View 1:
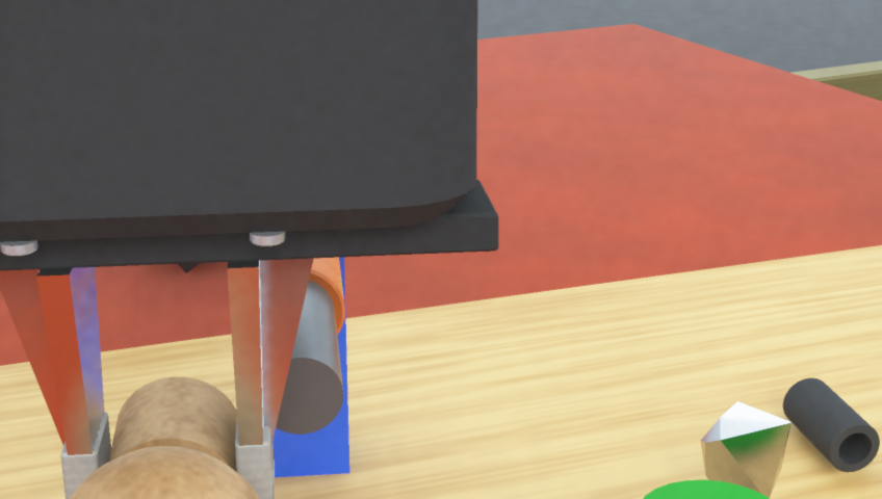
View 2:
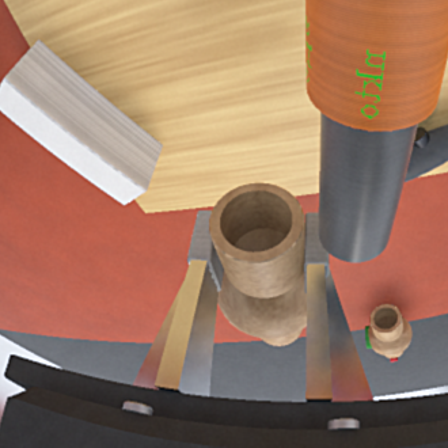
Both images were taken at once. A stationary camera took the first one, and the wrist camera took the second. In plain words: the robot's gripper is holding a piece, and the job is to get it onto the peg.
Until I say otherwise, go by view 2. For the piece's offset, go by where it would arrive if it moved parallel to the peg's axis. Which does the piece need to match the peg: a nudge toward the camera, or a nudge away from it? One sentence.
It needs a nudge toward the camera.

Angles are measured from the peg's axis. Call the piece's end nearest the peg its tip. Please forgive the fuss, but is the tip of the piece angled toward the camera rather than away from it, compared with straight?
Yes

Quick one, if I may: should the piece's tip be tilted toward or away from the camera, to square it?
Away

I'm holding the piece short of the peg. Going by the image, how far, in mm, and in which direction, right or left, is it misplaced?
21 mm, left

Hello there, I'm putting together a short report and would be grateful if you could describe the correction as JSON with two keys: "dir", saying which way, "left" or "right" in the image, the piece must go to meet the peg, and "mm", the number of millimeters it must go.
{"dir": "right", "mm": 21}

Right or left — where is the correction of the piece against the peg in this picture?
Right
